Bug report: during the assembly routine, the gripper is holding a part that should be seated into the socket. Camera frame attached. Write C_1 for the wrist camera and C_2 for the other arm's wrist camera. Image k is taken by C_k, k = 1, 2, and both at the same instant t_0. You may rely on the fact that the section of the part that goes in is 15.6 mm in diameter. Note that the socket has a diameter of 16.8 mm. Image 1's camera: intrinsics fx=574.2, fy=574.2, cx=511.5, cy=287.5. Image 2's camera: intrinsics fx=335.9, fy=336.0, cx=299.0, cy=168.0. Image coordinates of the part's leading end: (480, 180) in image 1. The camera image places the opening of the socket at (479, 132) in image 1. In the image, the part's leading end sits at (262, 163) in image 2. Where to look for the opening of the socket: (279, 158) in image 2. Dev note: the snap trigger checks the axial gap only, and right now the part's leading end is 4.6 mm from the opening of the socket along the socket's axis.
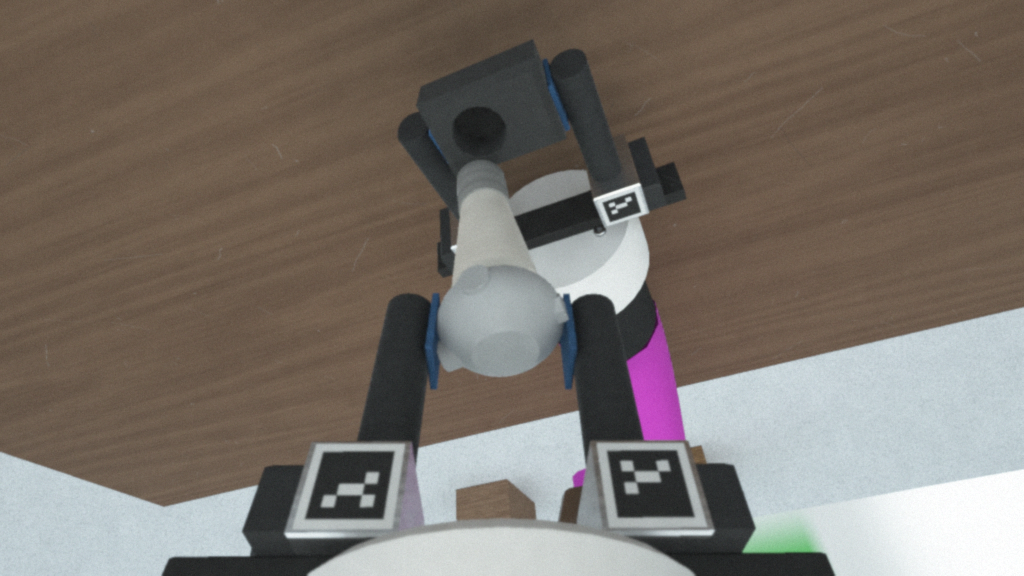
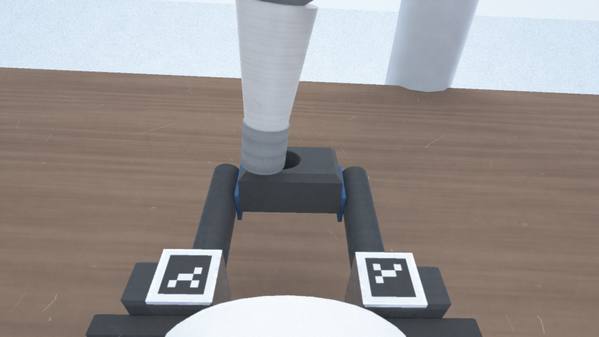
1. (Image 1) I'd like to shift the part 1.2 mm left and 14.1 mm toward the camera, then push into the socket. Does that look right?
No. Swing the part's back end 6 degrees left, pivoting on its tip. Then make that move, and push it straight in.
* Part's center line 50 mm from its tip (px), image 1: (496, 286)
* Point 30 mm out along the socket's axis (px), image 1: (476, 187)
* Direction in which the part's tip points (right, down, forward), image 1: [-0.12, -0.68, 0.73]
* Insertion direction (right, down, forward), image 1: [-0.01, -0.68, 0.73]
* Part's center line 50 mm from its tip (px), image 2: (276, 10)
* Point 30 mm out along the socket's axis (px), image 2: (279, 83)
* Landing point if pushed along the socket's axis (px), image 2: (263, 175)
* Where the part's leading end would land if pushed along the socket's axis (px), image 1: (481, 172)
